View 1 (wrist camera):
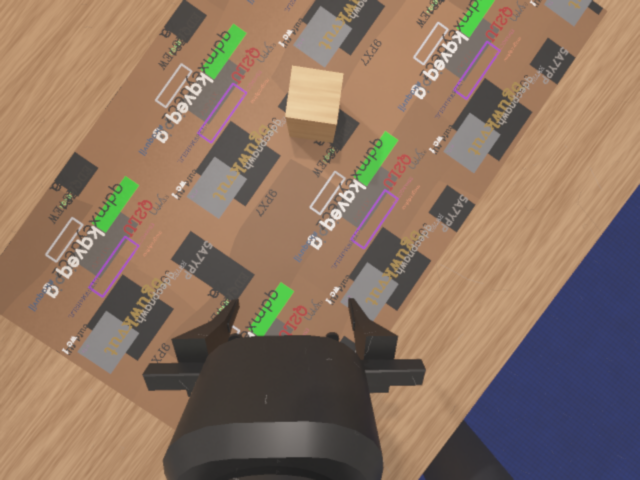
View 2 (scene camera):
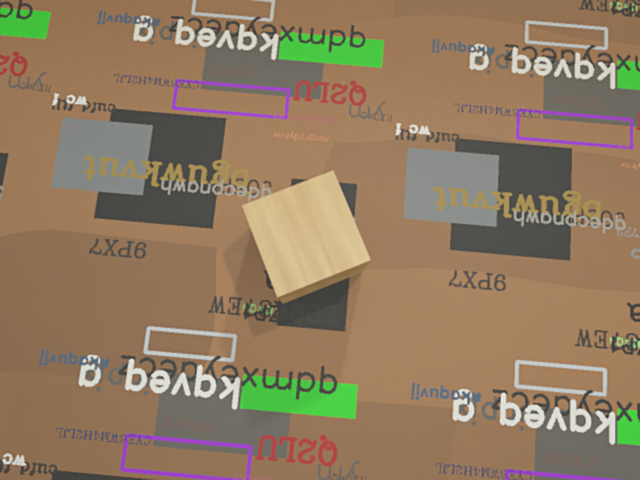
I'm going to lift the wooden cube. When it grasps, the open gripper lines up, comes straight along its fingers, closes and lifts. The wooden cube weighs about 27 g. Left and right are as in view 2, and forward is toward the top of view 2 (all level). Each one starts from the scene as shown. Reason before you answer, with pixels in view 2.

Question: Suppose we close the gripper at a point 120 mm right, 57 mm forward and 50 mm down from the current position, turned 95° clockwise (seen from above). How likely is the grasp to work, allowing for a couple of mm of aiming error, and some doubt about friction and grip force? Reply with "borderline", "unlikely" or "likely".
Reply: Open fingertips: [229, 268] and [371, 203]
Their height above the table: 25 mm
Way in: clear.
The fingers overlap it by 13 mm from their tips.
Width at the pads: 35 mm
Once gripped, the pads press on it head-on.
Weight: about 27 g
Center of mass: [306, 241]
The pads can hold that.
Answer: likely

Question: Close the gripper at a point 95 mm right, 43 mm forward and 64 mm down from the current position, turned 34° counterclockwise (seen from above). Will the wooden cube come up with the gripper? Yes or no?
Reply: Open fingertips: [174, 244] and [304, 310]
Their height above the table: 10 mm
Way in: clear.
The fingers overlap it by 8 mm from their tips.
They only catch its edge, so the first finger pushes it aside.
Answer: No

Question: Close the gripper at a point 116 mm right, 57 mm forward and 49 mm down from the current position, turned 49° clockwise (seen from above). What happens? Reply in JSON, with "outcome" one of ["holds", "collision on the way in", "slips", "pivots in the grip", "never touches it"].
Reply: Open fingertips: [263, 308] and [316, 163]
Their height above the table: 25 mm
Way in: clear.
The fingers overlap it by 13 mm from their tips.
They meet a corner or a slope.
That's too steep for friction to hold.
Answer: {"outcome": "slips"}
